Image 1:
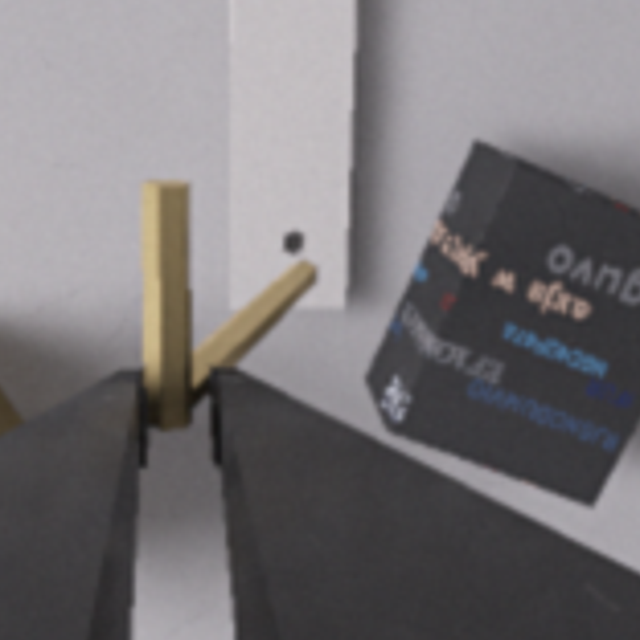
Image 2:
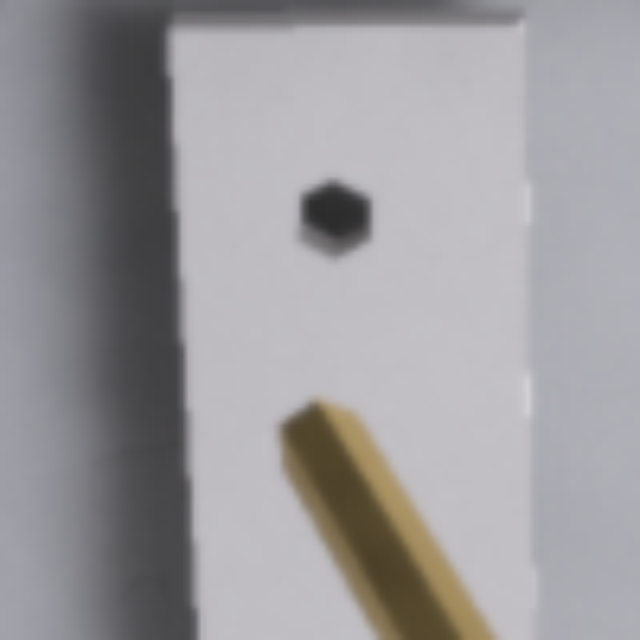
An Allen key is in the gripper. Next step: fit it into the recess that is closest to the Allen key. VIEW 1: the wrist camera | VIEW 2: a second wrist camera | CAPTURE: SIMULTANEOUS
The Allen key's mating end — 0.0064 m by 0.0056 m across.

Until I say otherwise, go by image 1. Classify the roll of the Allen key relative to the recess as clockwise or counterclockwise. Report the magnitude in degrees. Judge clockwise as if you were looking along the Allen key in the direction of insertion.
0.6° counterclockwise
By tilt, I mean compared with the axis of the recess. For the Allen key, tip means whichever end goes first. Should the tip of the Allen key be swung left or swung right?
It should be swung left.
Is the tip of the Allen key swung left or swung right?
It's swung right.
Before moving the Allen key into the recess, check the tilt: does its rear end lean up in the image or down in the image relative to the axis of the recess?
Up
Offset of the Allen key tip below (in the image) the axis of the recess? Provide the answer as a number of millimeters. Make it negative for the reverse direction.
-2.0
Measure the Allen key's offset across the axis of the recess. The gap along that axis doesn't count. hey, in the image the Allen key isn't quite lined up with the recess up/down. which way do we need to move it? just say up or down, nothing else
down
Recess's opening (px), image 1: (294, 243)
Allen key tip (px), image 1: (304, 273)
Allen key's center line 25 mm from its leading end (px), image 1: (275, 301)
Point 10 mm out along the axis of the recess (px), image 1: (298, 252)
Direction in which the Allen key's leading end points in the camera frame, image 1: [0.23, -0.25, 0.94]
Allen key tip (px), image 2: (317, 437)
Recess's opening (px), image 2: (333, 219)
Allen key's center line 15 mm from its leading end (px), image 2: (373, 531)
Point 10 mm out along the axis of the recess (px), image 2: (326, 265)
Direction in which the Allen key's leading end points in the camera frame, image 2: [-0.28, -0.31, 0.91]
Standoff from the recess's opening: 37.4 mm
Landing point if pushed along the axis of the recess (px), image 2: (347, 243)
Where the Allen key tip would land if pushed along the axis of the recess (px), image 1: (290, 234)
